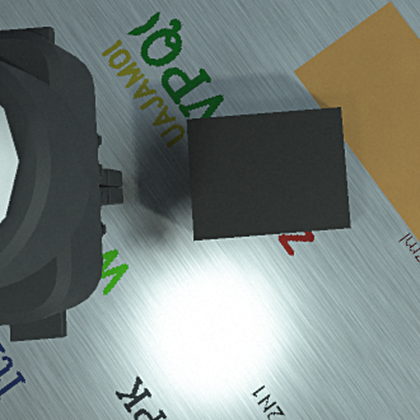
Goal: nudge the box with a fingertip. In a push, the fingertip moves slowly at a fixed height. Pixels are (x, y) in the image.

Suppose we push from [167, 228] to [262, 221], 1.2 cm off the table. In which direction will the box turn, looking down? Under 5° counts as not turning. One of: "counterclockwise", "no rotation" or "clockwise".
counterclockwise
